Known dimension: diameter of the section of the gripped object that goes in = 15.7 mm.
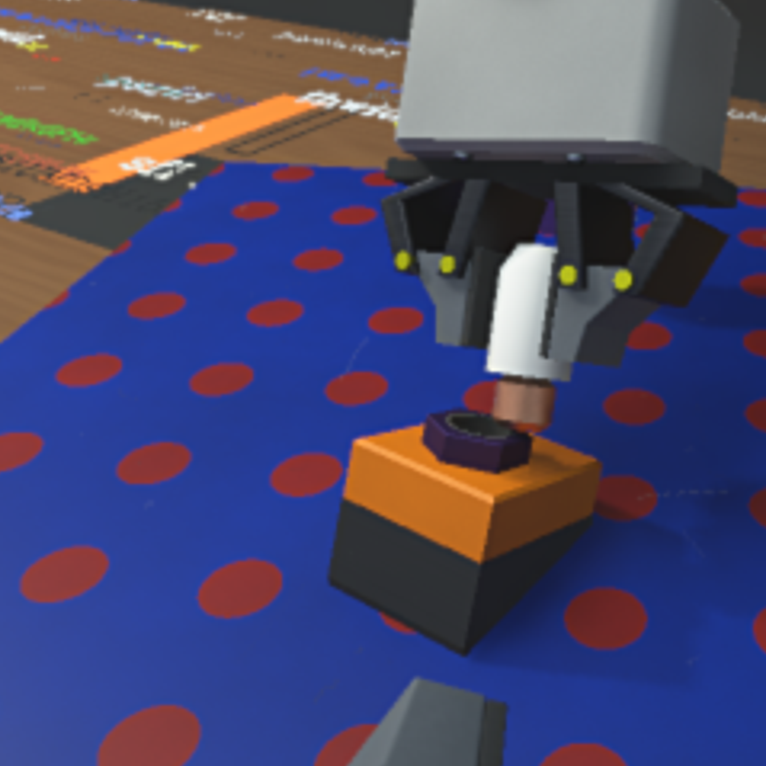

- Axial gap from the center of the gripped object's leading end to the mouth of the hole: 1.4 mm
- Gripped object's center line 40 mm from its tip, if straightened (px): [551, 279]
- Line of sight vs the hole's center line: 72.6°
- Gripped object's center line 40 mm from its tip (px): [542, 276]
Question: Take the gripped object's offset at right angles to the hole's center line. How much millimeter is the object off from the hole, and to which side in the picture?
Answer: 10.4 mm to the right
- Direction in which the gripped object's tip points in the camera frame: [-0.14, 0.99, -0.04]
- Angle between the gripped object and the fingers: 0.0°
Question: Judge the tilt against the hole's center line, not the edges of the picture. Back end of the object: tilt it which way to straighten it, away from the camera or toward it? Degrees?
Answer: Toward the camera, 13.0°
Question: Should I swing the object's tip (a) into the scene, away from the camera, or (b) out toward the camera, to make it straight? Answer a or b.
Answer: a
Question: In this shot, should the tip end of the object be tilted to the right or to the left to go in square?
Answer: It should be tilted to the left.
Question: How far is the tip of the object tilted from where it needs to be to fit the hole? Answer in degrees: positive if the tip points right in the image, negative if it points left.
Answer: +3.6°
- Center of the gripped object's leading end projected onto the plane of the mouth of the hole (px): [519, 434]
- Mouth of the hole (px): [480, 425]
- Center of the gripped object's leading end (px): [520, 429]
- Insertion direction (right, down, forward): [-0.21, 0.96, 0.18]
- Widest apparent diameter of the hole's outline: 63 px
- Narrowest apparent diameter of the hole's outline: 19 px
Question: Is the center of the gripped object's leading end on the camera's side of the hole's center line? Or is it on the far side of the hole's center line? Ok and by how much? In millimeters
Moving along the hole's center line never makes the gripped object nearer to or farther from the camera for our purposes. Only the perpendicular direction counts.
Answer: Hard to tell from this view: somewhere between 6.0 mm to the camera's side and 6.0 mm to the far side. A closer look or another angle would help.
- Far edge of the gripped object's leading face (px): [520, 427]
